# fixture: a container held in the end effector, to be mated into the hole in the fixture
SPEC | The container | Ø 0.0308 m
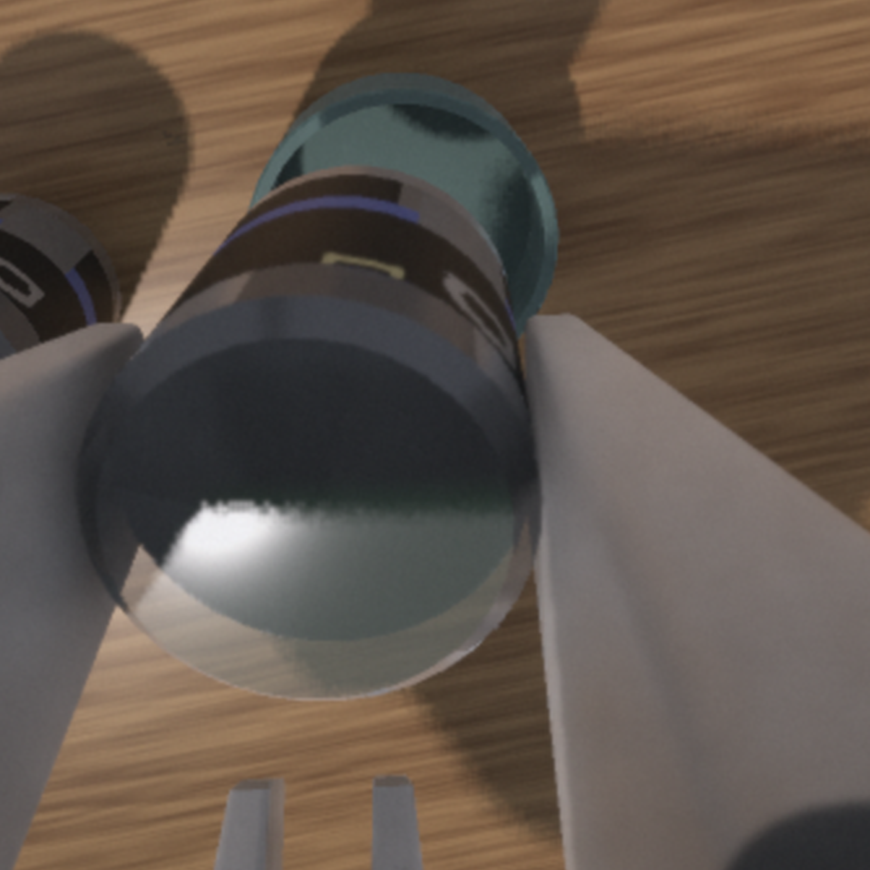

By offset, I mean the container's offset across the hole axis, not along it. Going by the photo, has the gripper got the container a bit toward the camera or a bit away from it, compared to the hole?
A bit toward the camera, 2 mm.
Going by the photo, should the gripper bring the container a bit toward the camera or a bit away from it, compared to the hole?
A bit away from the camera, 2 mm.
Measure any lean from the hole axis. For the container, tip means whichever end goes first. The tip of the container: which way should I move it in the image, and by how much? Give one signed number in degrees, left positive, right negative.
3°
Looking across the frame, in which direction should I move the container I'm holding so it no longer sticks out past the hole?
To the right.
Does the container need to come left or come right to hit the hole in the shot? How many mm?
Right, 5 mm
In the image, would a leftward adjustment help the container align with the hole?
No
